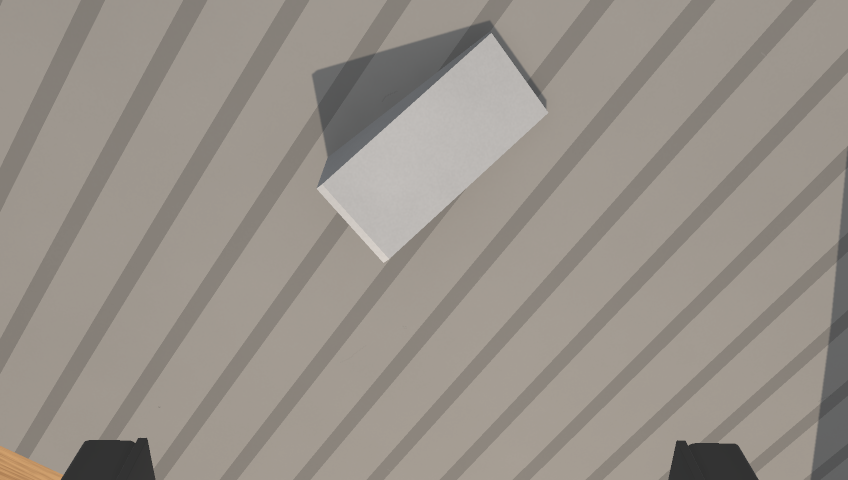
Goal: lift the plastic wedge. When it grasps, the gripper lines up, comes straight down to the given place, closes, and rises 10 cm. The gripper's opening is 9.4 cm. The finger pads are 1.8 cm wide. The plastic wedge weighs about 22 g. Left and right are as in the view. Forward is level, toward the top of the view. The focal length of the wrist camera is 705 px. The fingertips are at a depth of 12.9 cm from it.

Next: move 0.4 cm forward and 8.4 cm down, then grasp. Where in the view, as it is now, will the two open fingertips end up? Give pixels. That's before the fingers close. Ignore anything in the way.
(251, 250) and (576, 253)

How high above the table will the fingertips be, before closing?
1.8 cm

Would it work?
No
